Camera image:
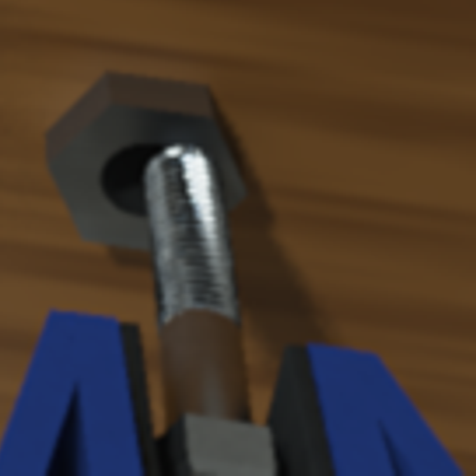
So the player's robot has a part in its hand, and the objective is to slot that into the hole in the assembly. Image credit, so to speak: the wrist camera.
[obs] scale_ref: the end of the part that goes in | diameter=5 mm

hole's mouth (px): [146, 180]
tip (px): [184, 176]
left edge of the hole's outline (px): [100, 183]
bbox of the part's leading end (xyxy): [146, 146, 222, 206]
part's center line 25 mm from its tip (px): [212, 459]
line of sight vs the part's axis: 38°
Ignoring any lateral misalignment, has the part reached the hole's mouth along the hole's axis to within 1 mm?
yes
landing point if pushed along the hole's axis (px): [183, 174]
